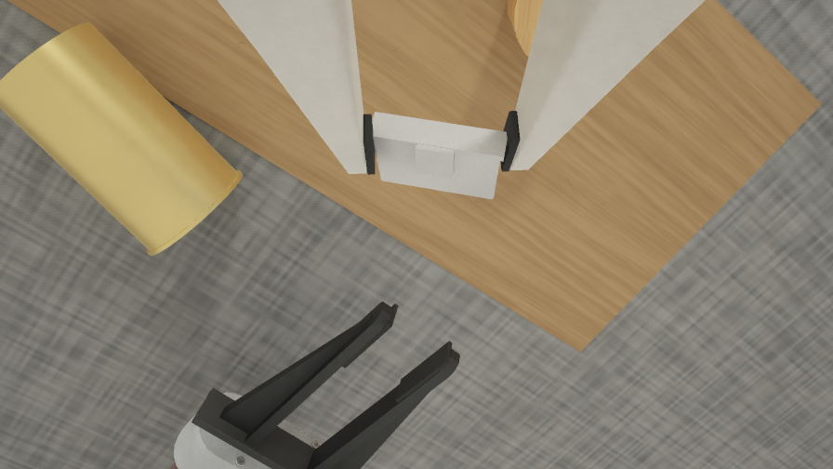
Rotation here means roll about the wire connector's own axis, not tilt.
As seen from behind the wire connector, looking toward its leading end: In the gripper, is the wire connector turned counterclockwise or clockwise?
clockwise
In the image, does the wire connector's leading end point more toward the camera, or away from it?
away
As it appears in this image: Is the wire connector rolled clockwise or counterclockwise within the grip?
clockwise
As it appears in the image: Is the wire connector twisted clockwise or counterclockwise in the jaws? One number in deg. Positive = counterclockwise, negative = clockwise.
-14
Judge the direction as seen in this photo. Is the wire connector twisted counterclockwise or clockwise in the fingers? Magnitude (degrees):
14 degrees clockwise
